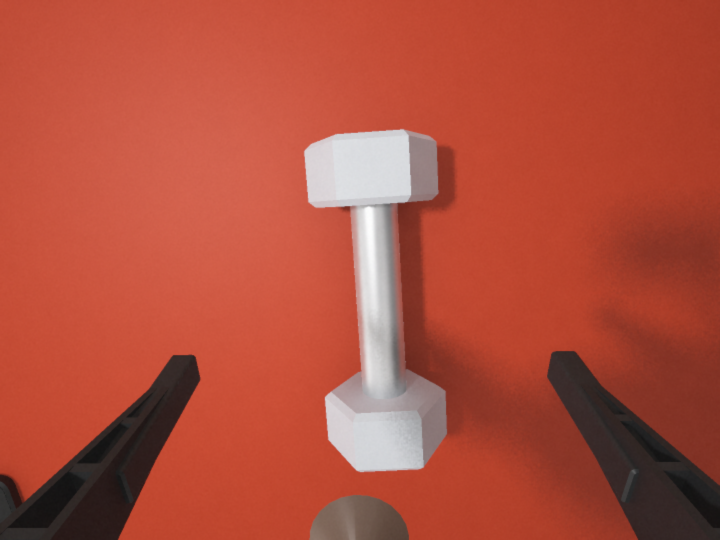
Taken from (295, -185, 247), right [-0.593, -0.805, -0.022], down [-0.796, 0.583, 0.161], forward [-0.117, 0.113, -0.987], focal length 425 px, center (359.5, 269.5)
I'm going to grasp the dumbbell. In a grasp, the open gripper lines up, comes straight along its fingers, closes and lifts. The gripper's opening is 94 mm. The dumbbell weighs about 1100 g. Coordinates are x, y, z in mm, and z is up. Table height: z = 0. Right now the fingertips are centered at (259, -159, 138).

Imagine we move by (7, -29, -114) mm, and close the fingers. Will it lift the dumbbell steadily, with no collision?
No.

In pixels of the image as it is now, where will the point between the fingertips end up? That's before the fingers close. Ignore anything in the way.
(407, 241)
